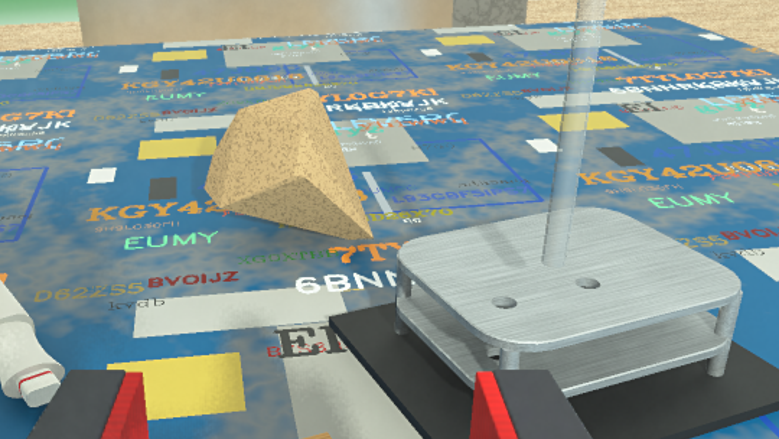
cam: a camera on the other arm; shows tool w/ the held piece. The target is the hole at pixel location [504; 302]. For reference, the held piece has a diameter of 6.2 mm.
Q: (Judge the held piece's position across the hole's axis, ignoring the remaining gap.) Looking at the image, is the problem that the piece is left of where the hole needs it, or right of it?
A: It's right of it.
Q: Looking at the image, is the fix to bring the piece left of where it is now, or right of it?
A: The fix is to bring it left.
